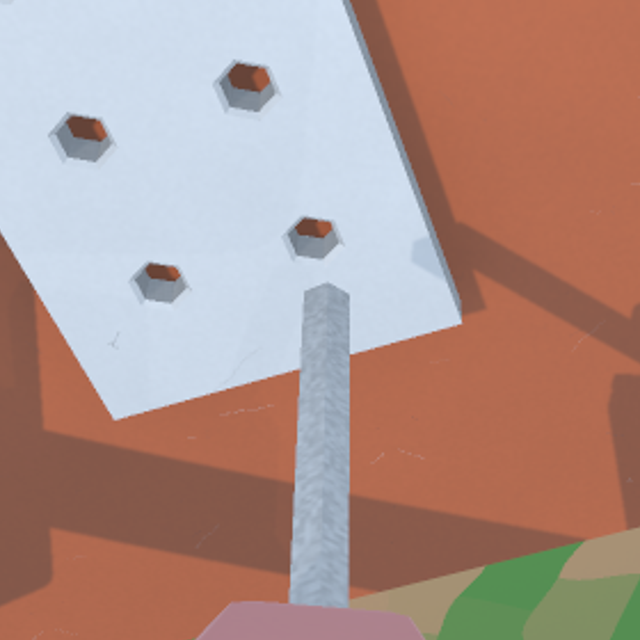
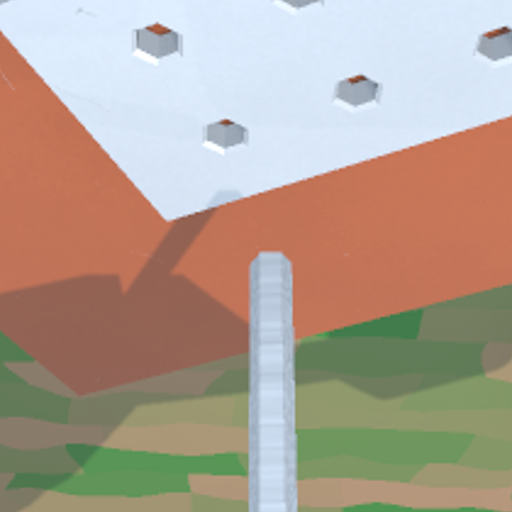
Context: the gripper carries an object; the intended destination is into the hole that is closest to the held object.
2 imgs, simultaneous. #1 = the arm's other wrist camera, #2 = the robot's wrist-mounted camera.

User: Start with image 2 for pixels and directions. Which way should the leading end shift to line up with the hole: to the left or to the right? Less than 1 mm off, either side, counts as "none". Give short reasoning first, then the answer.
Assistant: Leading end at [271, 261], hole at [225, 137]
Gap along the axis ≈ 18.4 mm
Pushed straight in, it lands at [272, 142]
Its miss has a component of 46.9 px to the right
Scale that way ≈ 8.08 px/mm
Offset = 46.9 / 8.08 = 5.8 mm
So: left
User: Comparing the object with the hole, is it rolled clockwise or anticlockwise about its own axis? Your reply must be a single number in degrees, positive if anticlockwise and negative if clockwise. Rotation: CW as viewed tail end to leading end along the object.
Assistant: -24
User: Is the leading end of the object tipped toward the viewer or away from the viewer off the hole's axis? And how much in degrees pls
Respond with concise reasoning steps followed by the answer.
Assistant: If it were straight, the object would be seen about 53° from end-on
It's seen about 53° from end-on
Its tail end leans 53 - 53 = 0°
So: 0°
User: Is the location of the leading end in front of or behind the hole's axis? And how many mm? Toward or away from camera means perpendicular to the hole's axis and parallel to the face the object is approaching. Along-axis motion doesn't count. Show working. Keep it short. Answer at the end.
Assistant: Image 2: leading end at [271, 261], hole at [225, 137]
Image 1: leading end at [326, 301], hole at [313, 241]
Let g be the gap along the axis, d the offset away from image 2's camera, and s the offset to the right in image 2
s ≈ 5.8 mm
In image 2 it looks 13.8 mm out along the axis: 0.73 g + 0.69 d - 0.02 s = 13.8
In image 1 it looks 1.3 mm across the axis (right is positive): 1.0 d + 0.09 s = 1.3
Solving: g = 18.3 mm, d = 0.8 mm
So: 0.8 mm behind
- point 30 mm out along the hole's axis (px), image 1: [306, 435]
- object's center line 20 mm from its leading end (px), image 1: [322, 447]
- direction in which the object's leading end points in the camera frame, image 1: [-0.05, -0.64, 0.77]
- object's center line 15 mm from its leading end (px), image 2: [271, 377]
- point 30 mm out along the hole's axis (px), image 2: [215, 344]
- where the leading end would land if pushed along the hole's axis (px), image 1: [328, 193]
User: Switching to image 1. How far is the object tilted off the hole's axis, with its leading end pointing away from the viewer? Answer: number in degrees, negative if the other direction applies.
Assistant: 1
